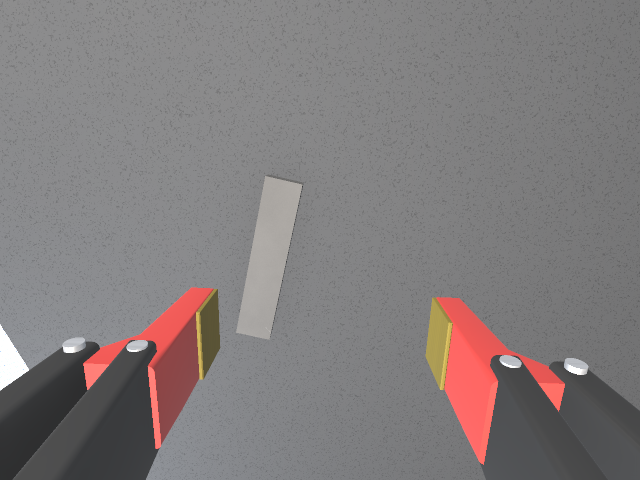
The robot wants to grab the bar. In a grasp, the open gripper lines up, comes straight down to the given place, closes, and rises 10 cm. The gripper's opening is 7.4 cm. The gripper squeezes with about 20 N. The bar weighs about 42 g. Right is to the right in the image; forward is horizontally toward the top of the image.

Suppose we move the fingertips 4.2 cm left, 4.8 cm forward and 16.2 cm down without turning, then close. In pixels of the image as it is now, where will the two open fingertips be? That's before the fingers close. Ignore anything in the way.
(220, 158) and (321, 161)

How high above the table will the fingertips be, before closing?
0.6 cm

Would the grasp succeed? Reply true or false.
false
